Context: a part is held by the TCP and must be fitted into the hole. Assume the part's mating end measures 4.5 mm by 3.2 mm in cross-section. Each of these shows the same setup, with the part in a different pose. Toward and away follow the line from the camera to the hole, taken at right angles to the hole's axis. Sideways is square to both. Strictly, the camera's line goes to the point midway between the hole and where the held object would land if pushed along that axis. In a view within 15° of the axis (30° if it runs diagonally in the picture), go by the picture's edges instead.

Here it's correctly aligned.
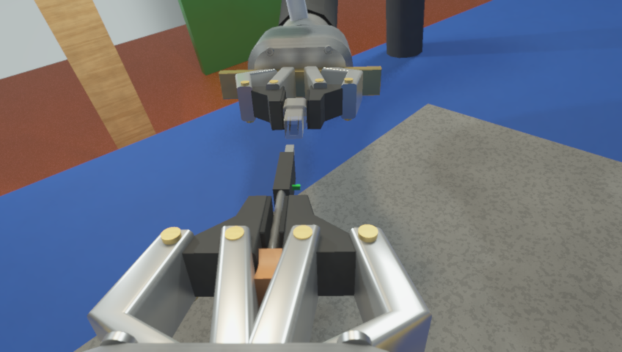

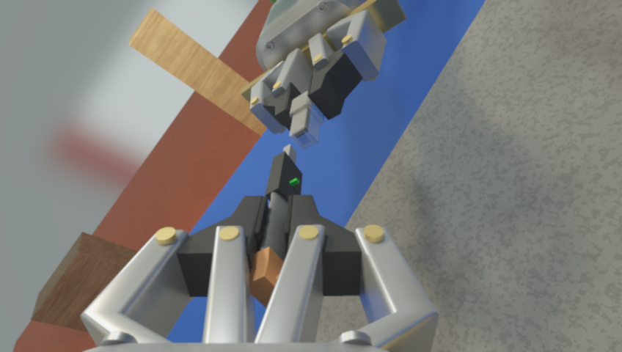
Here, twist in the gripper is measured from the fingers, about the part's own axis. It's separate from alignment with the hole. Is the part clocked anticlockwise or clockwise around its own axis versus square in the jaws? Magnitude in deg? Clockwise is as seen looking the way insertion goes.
anticlockwise, 31.0°

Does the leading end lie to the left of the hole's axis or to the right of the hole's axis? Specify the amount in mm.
left, 4.6 mm

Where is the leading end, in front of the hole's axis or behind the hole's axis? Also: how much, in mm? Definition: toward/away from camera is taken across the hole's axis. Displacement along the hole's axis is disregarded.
behind, 4.5 mm

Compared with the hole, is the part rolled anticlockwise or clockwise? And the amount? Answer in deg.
clockwise, 3.5°

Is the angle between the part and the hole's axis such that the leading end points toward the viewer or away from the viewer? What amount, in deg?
away, 14.0°
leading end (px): (290, 149)

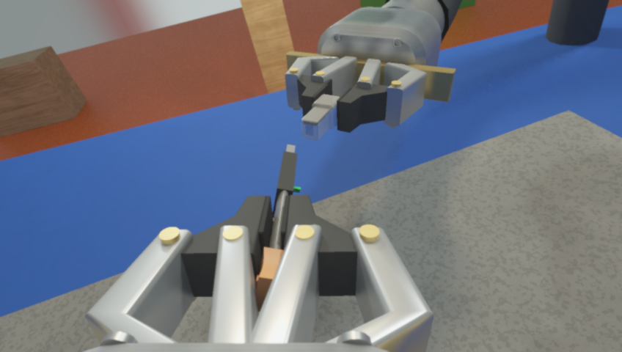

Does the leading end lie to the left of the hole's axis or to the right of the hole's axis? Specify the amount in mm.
left, 0.2 mm

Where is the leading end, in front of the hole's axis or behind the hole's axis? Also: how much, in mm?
behind, 0.2 mm

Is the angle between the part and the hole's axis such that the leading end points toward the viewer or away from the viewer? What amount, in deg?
away, 20.9°
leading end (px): (290, 149)

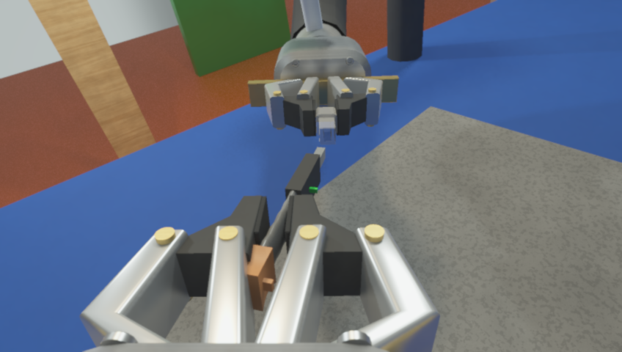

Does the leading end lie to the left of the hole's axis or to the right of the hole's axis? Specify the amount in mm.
left, 3.2 mm

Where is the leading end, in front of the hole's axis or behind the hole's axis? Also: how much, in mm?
in front, 10.0 mm

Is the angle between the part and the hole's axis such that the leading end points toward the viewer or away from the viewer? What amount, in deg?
away, 2.1°
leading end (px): (321, 152)

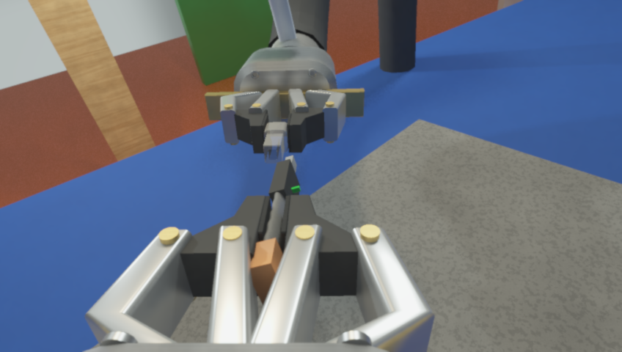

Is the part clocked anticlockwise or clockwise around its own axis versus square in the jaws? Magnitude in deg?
anticlockwise, 16.2°

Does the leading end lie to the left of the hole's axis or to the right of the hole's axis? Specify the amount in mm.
right, 8.2 mm

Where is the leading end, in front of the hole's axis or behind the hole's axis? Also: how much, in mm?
in front, 7.3 mm

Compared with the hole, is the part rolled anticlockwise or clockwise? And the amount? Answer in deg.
anticlockwise, 16.2°

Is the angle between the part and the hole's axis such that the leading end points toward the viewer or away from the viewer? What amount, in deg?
away, 5.0°
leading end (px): (291, 161)

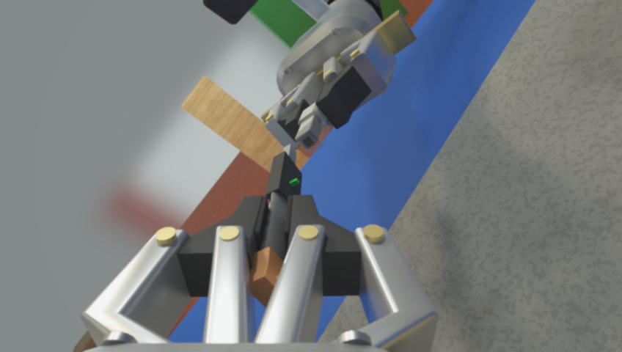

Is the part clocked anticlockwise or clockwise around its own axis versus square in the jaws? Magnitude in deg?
anticlockwise, 30.0°

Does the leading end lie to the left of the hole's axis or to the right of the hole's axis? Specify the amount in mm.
left, 5.9 mm

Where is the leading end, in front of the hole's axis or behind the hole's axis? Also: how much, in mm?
behind, 3.9 mm

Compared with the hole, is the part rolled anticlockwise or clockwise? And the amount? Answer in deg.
clockwise, 7.8°

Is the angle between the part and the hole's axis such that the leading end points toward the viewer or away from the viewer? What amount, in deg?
away, 6.8°
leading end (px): (290, 149)

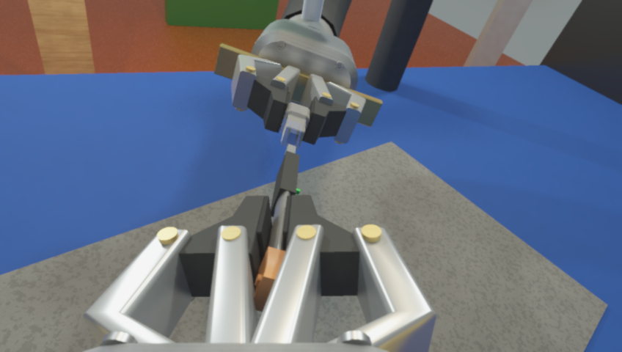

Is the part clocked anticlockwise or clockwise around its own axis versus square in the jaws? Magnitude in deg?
clockwise, 22.4°

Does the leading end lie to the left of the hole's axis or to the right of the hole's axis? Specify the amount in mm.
left, 0.2 mm

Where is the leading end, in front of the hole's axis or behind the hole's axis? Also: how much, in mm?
behind, 1.2 mm

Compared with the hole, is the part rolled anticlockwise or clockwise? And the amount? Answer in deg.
clockwise, 1.1°

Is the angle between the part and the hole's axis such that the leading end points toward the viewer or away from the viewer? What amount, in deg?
0.0°
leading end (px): (290, 149)

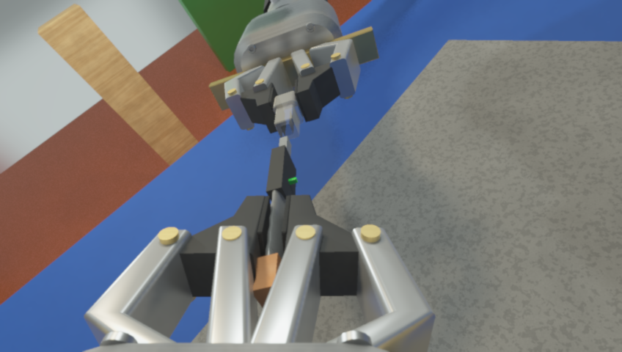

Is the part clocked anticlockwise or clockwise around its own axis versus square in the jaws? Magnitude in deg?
anticlockwise, 17.0°

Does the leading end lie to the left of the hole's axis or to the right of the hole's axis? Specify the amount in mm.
left, 0.1 mm

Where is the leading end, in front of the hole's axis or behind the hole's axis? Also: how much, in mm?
in front, 0.2 mm

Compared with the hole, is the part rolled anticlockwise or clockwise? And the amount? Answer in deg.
0.0°

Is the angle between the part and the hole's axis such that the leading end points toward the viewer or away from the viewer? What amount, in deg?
away, 0.1°
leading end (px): (285, 141)
